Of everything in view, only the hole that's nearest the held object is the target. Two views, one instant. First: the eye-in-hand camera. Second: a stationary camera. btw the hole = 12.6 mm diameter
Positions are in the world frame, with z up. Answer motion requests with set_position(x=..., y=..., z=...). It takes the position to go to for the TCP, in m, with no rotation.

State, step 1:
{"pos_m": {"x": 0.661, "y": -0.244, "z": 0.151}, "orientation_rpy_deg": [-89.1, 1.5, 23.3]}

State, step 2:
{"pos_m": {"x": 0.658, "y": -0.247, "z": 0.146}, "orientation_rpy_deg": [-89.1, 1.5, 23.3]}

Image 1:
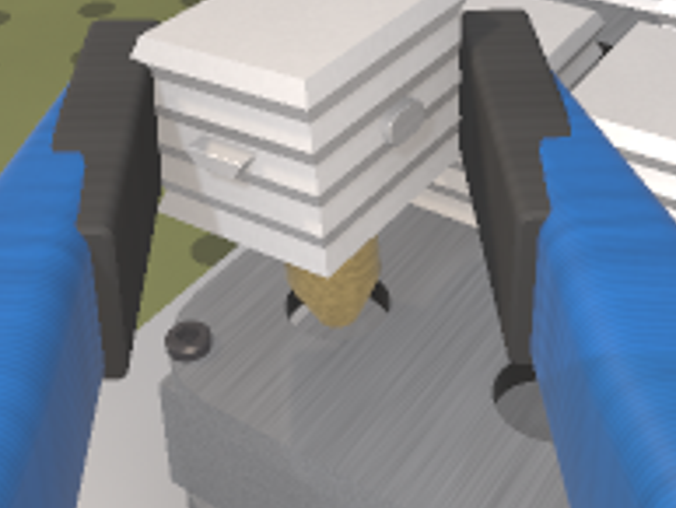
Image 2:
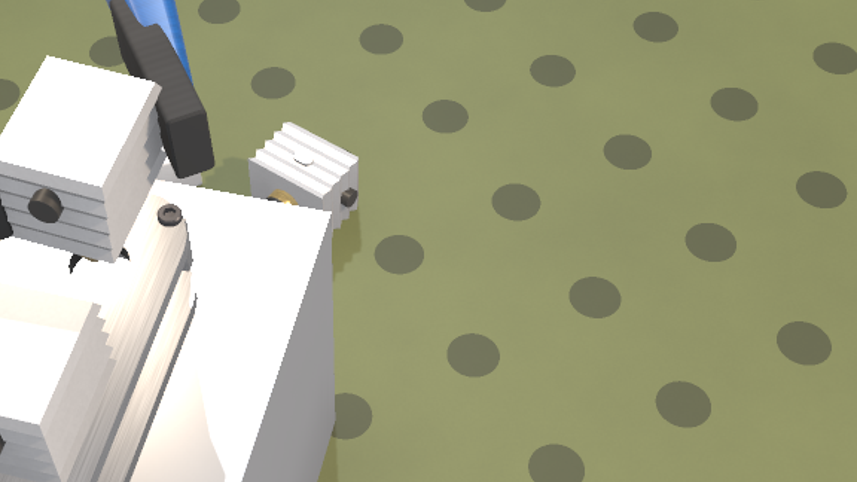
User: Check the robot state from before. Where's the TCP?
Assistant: {"x": 0.658, "y": -0.247, "z": 0.146}

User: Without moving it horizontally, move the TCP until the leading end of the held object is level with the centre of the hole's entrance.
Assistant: set_position(x=0.658, y=-0.247, z=0.145)

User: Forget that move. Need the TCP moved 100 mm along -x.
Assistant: set_position(x=0.558, y=-0.247, z=0.146)
